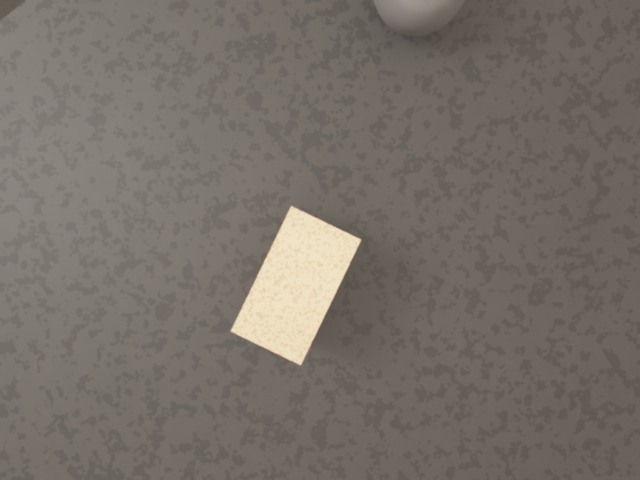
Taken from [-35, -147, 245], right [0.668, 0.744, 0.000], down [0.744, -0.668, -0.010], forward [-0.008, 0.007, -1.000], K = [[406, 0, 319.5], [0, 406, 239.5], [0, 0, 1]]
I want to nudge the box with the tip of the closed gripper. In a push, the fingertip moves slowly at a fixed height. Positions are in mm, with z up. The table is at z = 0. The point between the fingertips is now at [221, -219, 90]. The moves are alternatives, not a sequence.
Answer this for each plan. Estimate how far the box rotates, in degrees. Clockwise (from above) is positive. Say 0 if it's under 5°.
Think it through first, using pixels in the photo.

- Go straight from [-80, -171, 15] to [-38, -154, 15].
Center of mass: [298, 281]
Path: [233, 213] to [306, 248]
Looking along the push, its line passes 18 mm left of the center of mass.
Pushing on the left turns it clockwise.
Answer: 30

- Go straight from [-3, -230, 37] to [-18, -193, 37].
Center of mass: [298, 281]
Path: [240, 400] to [275, 328]
The line of the push goes through the center of mass.
That leaves almost no lever to turn it.
Answer: 0
